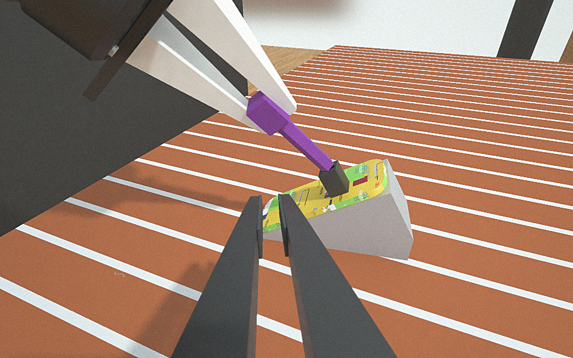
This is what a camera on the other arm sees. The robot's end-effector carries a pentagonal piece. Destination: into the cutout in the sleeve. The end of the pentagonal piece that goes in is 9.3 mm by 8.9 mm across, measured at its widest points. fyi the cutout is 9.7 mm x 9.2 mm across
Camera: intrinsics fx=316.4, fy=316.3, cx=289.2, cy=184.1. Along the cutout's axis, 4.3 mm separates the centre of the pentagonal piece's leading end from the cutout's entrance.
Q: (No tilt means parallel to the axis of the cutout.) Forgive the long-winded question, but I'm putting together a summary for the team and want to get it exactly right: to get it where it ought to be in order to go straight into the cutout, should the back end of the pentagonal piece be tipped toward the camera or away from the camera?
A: Away
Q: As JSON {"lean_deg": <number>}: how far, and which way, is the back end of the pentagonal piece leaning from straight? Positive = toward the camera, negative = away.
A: {"lean_deg": 14.5}
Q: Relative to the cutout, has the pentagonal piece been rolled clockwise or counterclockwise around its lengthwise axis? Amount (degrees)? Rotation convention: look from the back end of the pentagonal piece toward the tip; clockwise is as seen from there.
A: Can't tell exactly from this view: probably between 22.0° clockwise and 8.0° counterclockwise. A closer look or another angle would help.
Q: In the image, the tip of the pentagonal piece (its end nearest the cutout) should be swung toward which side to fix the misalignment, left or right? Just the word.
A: left
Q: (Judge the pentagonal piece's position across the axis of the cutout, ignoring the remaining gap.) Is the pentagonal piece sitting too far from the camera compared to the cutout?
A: No
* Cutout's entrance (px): [327, 167]
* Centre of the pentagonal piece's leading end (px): [327, 165]
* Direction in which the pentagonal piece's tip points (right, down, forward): [0.66, 0.52, 0.54]
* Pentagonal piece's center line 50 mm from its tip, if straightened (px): [286, 92]
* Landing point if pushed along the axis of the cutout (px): [330, 171]
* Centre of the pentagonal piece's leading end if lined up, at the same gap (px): [324, 162]
